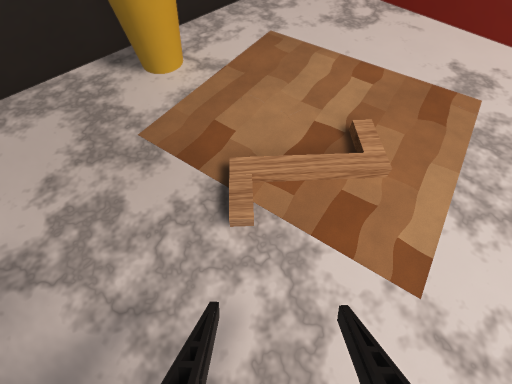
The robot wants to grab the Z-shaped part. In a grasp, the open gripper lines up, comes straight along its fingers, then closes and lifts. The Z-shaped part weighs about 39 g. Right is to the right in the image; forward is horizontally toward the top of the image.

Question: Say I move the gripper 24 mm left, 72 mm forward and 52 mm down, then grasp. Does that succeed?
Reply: No

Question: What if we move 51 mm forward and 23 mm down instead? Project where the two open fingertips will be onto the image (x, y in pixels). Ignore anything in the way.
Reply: (229, 229) and (314, 231)

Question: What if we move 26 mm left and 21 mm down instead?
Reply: (175, 315) and (278, 318)

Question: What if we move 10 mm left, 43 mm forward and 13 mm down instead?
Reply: (210, 233) and (302, 236)

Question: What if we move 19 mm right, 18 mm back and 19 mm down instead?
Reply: (259, 356) and (372, 359)
